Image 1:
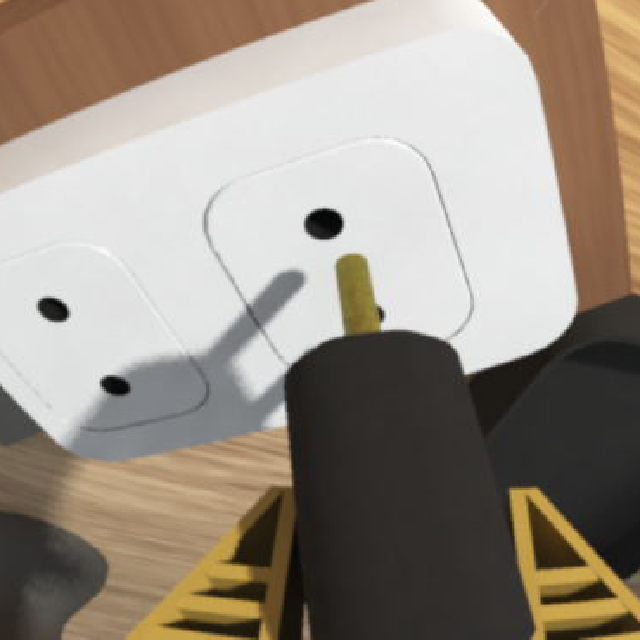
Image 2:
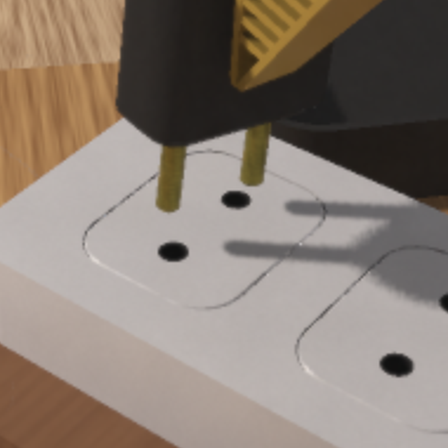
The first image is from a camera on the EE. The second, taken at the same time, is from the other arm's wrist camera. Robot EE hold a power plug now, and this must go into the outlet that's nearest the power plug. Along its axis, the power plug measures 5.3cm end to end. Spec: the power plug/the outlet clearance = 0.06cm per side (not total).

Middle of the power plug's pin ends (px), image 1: (353, 308)
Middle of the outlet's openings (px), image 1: (346, 273)
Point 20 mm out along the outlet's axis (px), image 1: (358, 376)
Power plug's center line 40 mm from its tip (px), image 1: (403, 587)
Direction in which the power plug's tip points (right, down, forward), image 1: [-0.17, -0.63, 0.76]
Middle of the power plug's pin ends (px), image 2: (210, 194)
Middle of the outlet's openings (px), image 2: (205, 225)
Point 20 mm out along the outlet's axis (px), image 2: (207, 136)
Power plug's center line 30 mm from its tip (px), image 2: (228, 45)
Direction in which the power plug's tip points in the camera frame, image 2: [-0.07, 0.86, 0.50]
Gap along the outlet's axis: 6.3 mm
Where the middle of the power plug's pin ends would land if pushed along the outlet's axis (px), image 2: (209, 221)
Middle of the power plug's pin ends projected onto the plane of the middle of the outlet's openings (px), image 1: (349, 279)
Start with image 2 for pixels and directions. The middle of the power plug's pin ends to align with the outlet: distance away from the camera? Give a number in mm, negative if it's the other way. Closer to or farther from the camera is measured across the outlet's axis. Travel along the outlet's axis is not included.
-1.0
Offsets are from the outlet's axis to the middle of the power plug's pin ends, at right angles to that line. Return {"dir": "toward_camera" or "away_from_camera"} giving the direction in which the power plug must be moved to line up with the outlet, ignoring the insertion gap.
{"dir": "toward_camera"}
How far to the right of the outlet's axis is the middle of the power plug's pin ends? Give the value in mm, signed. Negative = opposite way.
0.7
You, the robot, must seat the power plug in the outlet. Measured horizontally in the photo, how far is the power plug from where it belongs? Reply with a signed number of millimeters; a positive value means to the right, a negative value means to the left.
+0.7 mm
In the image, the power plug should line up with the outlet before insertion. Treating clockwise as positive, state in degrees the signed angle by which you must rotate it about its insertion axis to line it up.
-16.5°
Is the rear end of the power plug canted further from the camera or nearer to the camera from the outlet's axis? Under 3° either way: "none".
Further
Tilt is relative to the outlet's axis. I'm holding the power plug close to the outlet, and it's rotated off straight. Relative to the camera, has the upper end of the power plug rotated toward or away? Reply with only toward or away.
away
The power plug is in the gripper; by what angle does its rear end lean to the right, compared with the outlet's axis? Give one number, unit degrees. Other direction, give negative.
4.8
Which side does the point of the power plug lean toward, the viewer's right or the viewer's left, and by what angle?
The viewer's left, 4.8°
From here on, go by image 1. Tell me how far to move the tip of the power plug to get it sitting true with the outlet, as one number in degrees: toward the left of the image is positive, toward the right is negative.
-2.0°
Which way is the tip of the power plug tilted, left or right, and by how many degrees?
Left, 2.0 degrees
